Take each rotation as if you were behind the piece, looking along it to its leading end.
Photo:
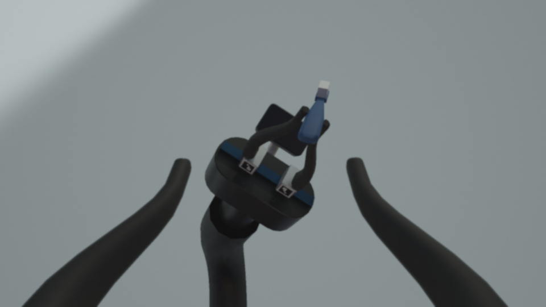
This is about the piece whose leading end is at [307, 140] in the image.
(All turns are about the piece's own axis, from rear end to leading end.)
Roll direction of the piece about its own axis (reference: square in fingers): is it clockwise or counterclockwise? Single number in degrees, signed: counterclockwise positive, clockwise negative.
-24

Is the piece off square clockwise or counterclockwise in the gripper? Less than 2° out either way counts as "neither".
clockwise
